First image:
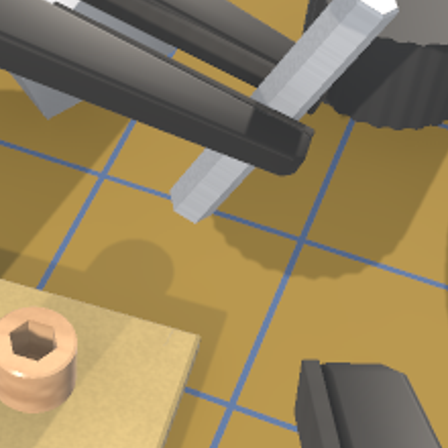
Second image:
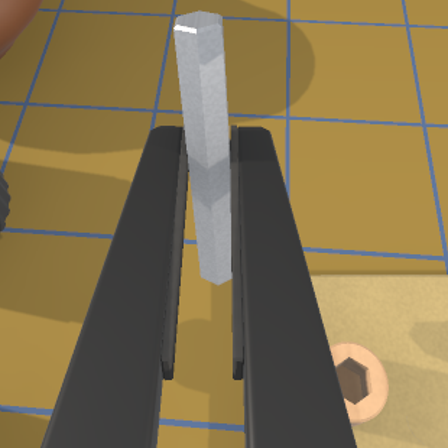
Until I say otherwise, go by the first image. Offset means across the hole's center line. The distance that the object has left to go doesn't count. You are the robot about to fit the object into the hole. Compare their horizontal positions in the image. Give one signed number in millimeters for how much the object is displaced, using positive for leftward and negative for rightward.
-21 mm
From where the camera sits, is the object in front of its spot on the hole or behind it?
behind
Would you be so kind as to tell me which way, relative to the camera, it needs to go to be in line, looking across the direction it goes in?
Toward the camera
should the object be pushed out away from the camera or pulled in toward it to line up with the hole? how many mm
pulled in toward the camera, 18 mm
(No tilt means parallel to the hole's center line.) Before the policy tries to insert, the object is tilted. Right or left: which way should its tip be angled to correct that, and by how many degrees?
Right, 23 degrees
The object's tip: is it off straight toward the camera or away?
Away, by 4°.
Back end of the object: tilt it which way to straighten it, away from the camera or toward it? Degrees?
Away from the camera, 4°
